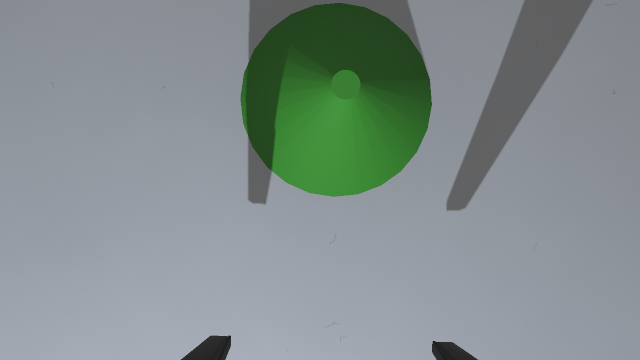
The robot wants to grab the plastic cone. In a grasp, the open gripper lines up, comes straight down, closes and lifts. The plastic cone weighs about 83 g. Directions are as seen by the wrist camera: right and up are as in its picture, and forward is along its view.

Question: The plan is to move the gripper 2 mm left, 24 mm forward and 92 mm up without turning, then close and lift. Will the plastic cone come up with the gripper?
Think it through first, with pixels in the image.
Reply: Open fingertips: (239, 93) and (411, 100)
Their height above the table: 7 mm
Way in: a finger hits the plastic cone at (415, 100).
Answer: No.
